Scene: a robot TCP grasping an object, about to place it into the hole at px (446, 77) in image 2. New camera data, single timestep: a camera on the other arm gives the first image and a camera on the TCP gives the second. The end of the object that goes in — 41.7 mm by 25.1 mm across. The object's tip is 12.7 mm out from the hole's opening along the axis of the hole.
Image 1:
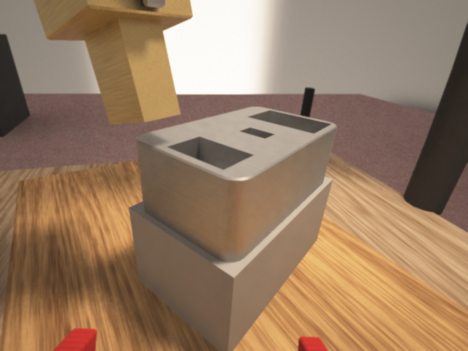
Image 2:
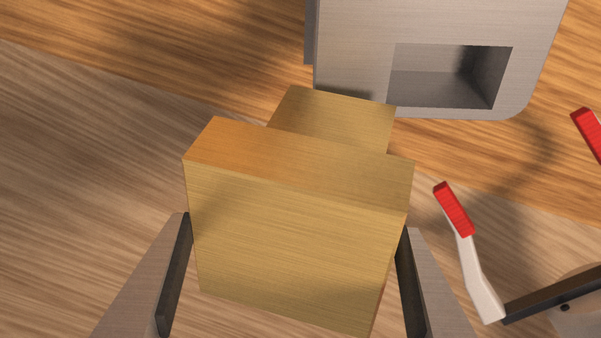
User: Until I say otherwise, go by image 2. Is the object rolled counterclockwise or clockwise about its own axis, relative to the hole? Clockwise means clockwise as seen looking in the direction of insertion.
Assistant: clockwise
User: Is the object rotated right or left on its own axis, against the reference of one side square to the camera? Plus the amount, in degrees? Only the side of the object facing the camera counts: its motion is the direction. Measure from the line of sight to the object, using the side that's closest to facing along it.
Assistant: left, 11°
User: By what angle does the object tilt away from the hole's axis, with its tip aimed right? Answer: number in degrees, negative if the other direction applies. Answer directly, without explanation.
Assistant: +14
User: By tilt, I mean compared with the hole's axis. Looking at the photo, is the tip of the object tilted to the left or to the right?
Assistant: To the right.
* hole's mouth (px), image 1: (209, 150)
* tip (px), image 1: (144, 119)
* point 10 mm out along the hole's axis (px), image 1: (210, 135)
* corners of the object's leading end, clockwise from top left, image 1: (109, 124), (144, 117), (180, 114), (144, 122)
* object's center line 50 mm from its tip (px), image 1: (121, 30)
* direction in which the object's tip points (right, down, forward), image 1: [0.15, 0.94, 0.32]
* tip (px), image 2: (339, 121)
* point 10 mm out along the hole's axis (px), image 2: (451, 90)
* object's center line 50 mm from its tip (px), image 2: (305, 206)
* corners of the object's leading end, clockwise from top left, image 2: (290, 84), (396, 106), (384, 157), (288, 135)
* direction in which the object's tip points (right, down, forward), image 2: [0.28, -0.62, 0.74]
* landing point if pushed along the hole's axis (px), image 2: (337, 104)
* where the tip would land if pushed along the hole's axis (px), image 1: (146, 138)
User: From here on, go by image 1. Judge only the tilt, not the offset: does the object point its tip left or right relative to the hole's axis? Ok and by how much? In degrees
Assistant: right, 10°
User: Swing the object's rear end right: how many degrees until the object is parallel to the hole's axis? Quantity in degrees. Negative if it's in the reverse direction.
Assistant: +10
